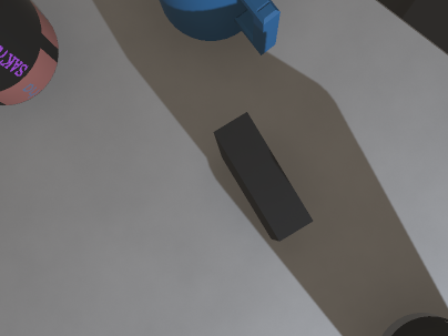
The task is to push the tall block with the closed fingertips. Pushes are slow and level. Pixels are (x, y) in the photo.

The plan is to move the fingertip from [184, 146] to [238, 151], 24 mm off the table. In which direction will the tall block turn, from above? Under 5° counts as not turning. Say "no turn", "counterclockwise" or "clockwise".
clockwise
